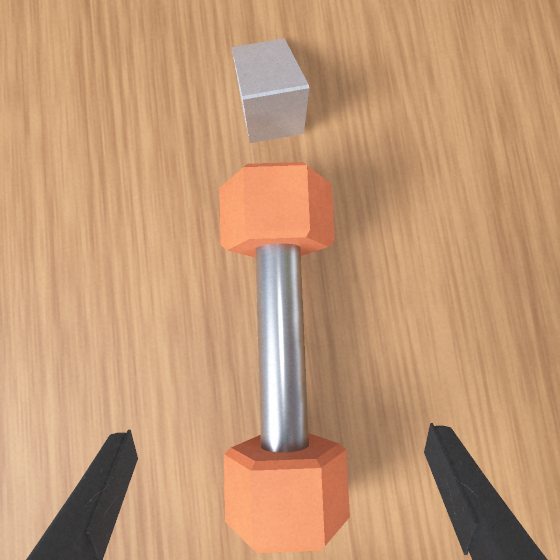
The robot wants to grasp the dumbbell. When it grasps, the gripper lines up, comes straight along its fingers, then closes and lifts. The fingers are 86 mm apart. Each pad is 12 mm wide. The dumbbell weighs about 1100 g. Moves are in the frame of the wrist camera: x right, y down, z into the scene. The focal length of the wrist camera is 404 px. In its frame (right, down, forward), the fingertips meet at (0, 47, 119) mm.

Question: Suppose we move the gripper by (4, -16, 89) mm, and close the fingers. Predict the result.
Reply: It's held firmly, and lifts cleanly.
